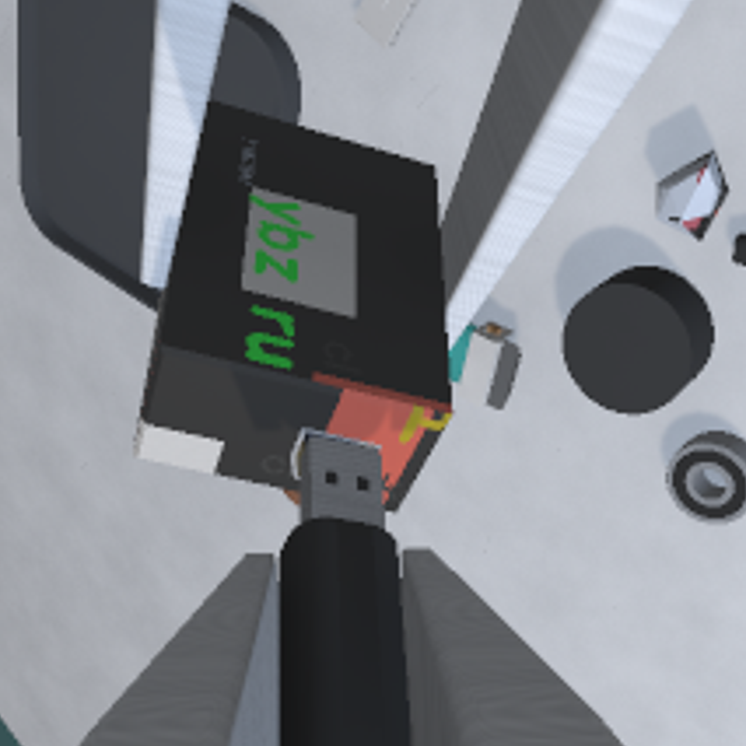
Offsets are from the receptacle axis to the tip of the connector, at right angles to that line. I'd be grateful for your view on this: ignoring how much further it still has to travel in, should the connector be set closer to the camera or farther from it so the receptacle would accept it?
farther

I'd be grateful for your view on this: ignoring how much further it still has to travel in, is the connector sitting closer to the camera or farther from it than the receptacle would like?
closer

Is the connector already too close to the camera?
Yes

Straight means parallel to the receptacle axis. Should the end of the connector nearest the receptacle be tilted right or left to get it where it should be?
right

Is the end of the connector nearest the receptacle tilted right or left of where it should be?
left
